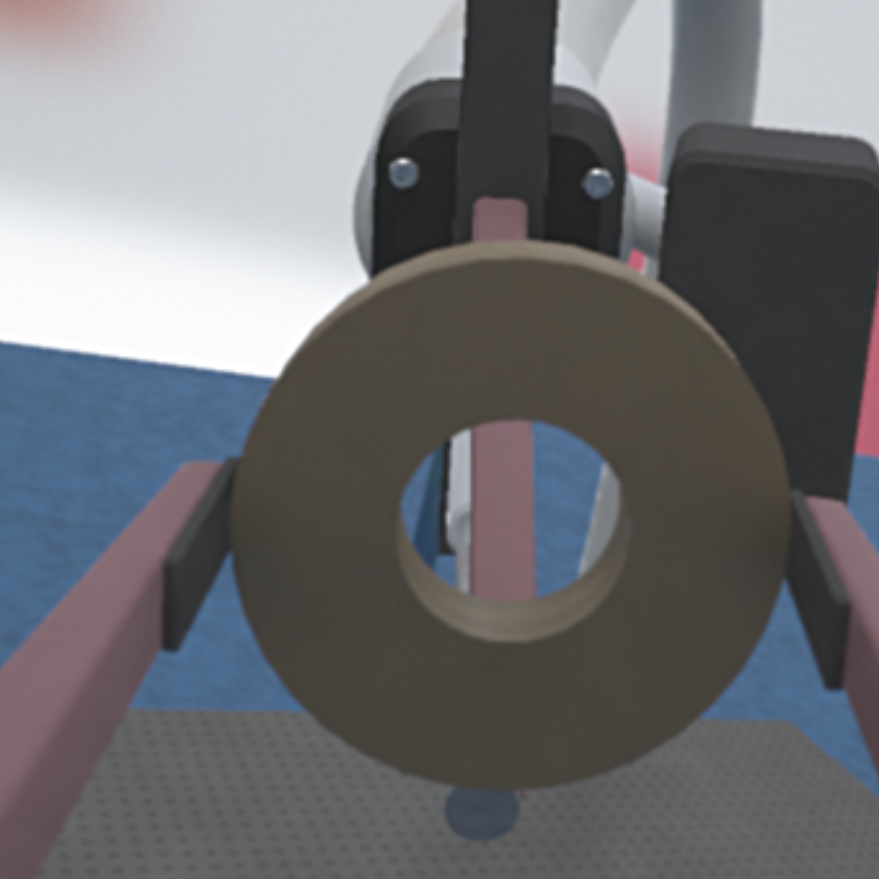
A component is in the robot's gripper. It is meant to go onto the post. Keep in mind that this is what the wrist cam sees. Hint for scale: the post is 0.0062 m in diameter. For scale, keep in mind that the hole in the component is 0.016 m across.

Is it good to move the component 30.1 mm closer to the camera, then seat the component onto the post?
Not yet. That move goes the wrong way. Tilt the component's tail end 7° farther from the camera, pivoting on its leading end. Move the component 30.1 mm farther from the camera. Then slide it straight on.

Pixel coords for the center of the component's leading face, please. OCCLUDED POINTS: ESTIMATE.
[510, 498]

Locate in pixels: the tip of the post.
[481, 810]

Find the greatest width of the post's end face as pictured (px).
76 px

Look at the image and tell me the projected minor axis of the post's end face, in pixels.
63 px

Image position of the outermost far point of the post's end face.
[482, 841]

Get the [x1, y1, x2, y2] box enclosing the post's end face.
[444, 778, 519, 841]

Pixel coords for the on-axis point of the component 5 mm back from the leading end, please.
[513, 526]

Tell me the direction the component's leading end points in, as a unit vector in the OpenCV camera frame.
[-0.06, -0.15, 0.99]

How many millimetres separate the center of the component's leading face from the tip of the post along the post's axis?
3.3 mm

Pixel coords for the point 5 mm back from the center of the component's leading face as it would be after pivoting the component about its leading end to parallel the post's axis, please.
[511, 534]

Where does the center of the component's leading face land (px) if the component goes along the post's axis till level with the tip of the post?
[510, 477]

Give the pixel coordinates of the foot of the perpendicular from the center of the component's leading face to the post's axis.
[481, 840]
